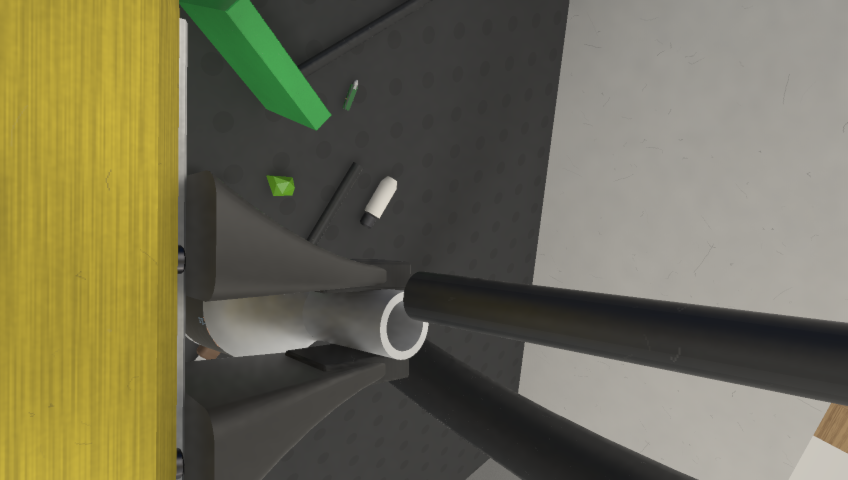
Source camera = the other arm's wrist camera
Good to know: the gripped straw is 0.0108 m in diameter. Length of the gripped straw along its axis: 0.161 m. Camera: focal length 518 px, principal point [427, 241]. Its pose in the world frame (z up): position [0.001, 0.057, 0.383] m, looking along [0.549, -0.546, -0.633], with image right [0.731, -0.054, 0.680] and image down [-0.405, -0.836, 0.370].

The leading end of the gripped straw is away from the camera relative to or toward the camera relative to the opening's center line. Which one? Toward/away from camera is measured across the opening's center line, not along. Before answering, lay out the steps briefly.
Tip at [419, 295], opening at [405, 325]
Gap along the axis ≈ 9.3 mm
Pushed straight in, it lands at [390, 292]
Its miss has a component of 20.0 px toward the camera
Scale that way ≈ 3.02 px/mm
Offset = 20.0 / 3.02 = 6.6 mm
=> toward
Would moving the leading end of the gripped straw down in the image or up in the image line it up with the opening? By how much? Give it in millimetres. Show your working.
Tip at [419, 295], opening at [405, 325]
Gap along the axis ≈ 9.3 mm
Pushed straight in, it lands at [390, 292]
Its miss has a component of 30.5 px up in the image
Scale that way ≈ 4.29 px/mm
Offset = 30.5 / 4.29 = 7.1 mm
=> down, 7.1 mm
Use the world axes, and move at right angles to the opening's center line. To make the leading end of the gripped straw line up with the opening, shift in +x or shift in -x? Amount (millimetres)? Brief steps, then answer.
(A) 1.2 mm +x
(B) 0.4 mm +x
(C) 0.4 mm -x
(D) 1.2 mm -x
Move down in the image ≈ 7.1 mm, along [-0.58, -0.74, 0.35]
Move away from the camera ≈ 6.6 mm, along [0.80, -0.60, 0.07]
x: 7.1 × -0.58 + 6.6 × 0.8 = 1.2 mm
=> A
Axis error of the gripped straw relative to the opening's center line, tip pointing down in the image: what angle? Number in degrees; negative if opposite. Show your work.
Tip at [419, 295]
50 mm back along its center line: [660, 334]
If it were straight, that would be at [654, 324]
The difference has a component of 8.4 px down in the image
At about 6.42 px/mm, that's 8.4 / 6.42 = 1.3 mm
Its rear end leans asin(1.3 / 50) = 1° that way, so its tip points up in the image
=> -1
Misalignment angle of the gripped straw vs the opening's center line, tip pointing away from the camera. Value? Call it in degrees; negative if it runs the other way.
-5
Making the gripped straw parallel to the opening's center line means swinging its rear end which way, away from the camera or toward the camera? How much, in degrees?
toward, 5 degrees
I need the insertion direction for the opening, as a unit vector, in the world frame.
[-0.16, -0.32, -0.94]
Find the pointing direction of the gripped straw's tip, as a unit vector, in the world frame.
[-0.20, -0.25, -0.95]
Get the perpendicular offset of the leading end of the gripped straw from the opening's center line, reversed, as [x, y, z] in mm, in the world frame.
[1.2, -9.2, 2.9]
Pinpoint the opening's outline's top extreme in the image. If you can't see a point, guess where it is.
[409, 299]
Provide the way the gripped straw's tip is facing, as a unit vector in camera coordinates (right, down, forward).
[-0.78, -0.06, 0.62]
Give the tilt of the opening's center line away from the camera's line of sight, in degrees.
46 degrees
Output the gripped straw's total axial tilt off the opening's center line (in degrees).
5 degrees
